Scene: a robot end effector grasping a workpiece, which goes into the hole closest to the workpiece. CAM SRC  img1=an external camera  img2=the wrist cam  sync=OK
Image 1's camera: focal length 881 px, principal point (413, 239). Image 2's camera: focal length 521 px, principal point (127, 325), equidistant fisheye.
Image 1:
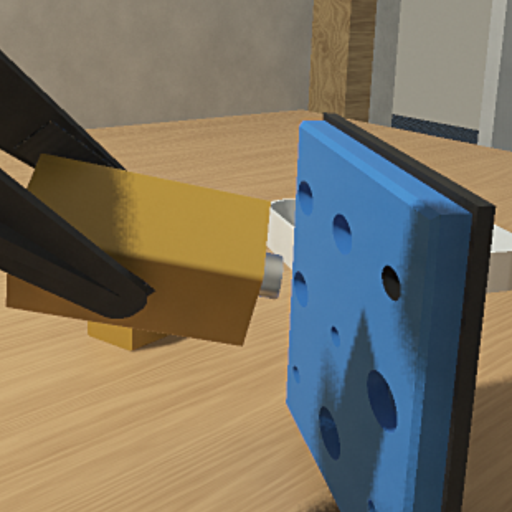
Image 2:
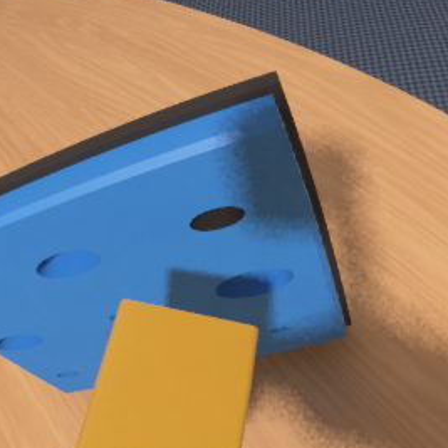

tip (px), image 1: (280, 277)
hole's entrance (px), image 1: (391, 283)
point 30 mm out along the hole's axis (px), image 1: (284, 287)
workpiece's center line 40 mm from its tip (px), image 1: (131, 249)
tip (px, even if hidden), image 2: (188, 323)
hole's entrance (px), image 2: (217, 219)
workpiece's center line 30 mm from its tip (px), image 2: (163, 434)
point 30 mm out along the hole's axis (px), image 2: (227, 316)
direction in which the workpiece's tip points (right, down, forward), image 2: [0.24, -0.82, 0.53]
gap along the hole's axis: 29 mm
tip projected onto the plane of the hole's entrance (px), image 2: (182, 231)
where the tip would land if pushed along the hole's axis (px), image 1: (378, 273)

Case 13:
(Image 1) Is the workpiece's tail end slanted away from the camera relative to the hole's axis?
yes

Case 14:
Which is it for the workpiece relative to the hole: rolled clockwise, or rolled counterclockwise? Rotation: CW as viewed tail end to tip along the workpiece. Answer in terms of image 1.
clockwise

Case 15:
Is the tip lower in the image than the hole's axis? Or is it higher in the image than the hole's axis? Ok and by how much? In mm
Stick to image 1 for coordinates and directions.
higher, 3 mm

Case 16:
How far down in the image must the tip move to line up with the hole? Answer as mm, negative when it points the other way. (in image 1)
+3

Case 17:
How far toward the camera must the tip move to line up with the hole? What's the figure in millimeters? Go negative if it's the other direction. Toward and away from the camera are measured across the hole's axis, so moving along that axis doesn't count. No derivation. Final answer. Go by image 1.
+10

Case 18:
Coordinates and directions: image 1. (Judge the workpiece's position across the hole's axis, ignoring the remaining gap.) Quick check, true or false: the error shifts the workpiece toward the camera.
False

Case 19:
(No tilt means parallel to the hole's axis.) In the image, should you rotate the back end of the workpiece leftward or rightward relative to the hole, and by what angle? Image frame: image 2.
Rightward, 12°
